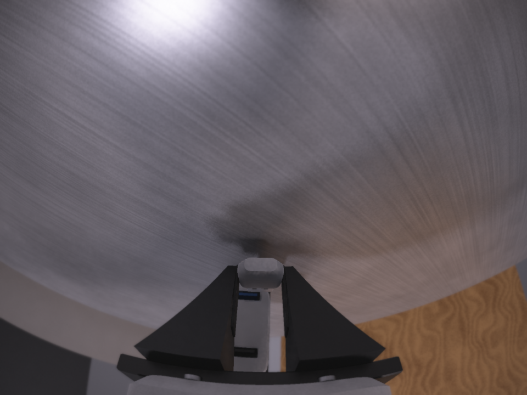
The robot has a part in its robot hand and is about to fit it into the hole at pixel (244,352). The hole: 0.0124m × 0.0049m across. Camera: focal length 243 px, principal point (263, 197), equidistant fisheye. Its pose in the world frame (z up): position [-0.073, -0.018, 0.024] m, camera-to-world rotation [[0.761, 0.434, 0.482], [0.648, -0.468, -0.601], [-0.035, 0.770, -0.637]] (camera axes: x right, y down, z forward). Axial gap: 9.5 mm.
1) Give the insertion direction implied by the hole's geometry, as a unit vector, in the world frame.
[0.64, -0.77, 0.00]

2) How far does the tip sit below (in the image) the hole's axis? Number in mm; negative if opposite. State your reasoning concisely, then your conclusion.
Tip at (260, 287), hole at (244, 352)
Gap along the axis ≈ 9.5 mm
Pushed straight in, it lands at (260, 293)
Its miss has a component of 59.7 px toward the top of the picture
Scale that way ≈ 1.91 px/mm
Offset = 59.7 / 1.91 = 31.3 mm
=> -31.3

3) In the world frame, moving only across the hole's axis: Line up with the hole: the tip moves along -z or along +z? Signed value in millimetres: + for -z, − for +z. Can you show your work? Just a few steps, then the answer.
Move right ≈ -7.3 mm, along [0.77, 0.64, -0.04]
Move toward the bottom of the picture ≈ 31.3 mm, along [0.03, 0.02, 1.00]
z: -7.3 × -0.04 + 31.3 × 1.0 = 31.6 mm
=> -31.6

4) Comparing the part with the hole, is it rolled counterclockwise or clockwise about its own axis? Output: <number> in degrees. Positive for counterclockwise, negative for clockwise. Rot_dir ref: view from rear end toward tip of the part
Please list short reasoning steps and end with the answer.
Across its tip, its midline runs from (247, 287) to (272, 287)
Matched to the hole, that would run from (247, 287) to (272, 288)
So it's rolled about 2° counterclockwise
=> 2

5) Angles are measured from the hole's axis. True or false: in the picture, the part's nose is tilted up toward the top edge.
True

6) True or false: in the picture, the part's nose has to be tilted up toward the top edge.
False

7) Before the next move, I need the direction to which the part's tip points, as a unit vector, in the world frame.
[0.63, -0.77, -0.04]
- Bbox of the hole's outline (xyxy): [231, 346, 257, 357]
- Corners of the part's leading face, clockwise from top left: (247, 283), (272, 283), (272, 292), (247, 291)
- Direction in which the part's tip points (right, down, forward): [-0.02, 0.61, 0.80]
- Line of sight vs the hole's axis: 4 degrees
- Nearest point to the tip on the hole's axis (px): (243, 351)
